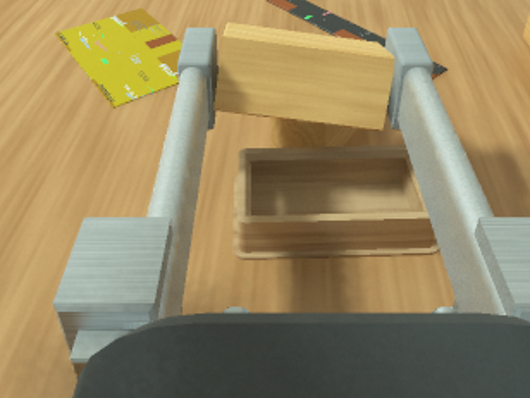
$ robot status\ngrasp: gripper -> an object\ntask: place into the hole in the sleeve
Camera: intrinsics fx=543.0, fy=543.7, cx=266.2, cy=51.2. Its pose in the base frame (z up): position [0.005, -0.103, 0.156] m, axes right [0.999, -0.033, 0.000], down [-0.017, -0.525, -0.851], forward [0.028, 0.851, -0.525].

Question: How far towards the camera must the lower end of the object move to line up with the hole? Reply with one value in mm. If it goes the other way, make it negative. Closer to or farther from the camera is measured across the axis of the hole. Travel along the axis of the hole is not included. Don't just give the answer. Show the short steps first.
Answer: Leading end at x=295, y=110, hole at x=333, y=180
Gap along the axis ≈ 21.2 mm
Pushed straight in, it lands at x=294, y=155
Its miss has a component of 22.0 px away from the camera
Scale that way ≈ 1.94 px/mm
Offset = 22.0 / 1.94 = 11.3 mm
=> +11.3
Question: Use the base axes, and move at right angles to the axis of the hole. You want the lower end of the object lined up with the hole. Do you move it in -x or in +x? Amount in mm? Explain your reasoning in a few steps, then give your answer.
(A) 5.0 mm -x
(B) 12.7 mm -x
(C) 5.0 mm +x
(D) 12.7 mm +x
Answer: Move right ≈ 14.6 mm, along [0.99, -0.15, 0.00]
Move away from the camera ≈ -11.4 mm, along [0.15, 0.99, 0.00]
x: 14.6 × 0.99 + -11.4 × 0.15 = 12.7 mm
=> D
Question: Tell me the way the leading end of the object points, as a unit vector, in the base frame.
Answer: [-0.15, -0.34, -0.93]
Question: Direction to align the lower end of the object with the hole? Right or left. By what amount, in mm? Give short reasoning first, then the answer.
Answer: Leading end at x=295, y=110, hole at x=333, y=180
Gap along the axis ≈ 21.2 mm
Pushed straight in, it lands at x=294, y=155
Its miss has a component of 40.5 px left
Scale that way ≈ 2.76 px/mm
Offset = 40.5 / 2.76 = 14.7 mm
=> Right, 14.7 mm
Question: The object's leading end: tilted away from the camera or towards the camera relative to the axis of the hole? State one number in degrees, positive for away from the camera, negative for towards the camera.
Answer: -21
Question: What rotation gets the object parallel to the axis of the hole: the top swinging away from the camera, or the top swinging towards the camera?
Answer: Towards
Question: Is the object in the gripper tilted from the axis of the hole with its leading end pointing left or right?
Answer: Left
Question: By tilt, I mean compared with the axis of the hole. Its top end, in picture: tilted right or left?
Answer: right
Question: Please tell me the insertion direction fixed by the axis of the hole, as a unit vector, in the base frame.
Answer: [0.00, 0.00, -1.00]
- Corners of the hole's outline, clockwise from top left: x=250, y=156, x=405, y=153, x=425, y=207, x=251, y=211
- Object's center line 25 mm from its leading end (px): x=306, y=41
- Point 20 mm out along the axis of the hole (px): x=337, y=137
